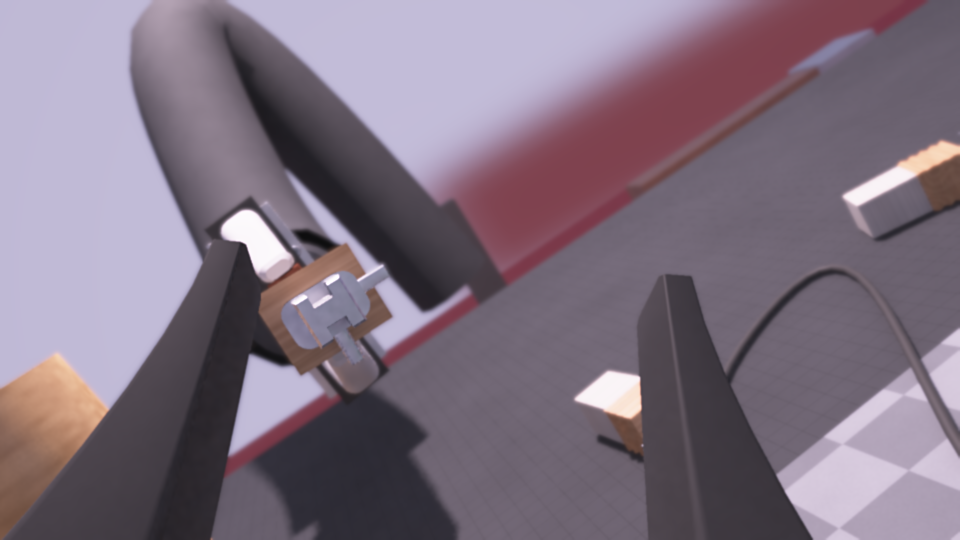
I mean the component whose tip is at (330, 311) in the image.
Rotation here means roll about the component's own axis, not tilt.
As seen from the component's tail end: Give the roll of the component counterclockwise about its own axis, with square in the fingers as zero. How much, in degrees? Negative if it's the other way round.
6

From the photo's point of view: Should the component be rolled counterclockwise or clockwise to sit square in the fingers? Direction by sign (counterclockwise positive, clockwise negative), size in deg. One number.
6

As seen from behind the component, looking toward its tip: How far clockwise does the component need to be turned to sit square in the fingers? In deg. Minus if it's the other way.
6

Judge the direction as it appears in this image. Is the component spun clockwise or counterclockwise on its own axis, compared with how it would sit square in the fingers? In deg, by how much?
clockwise, 6°
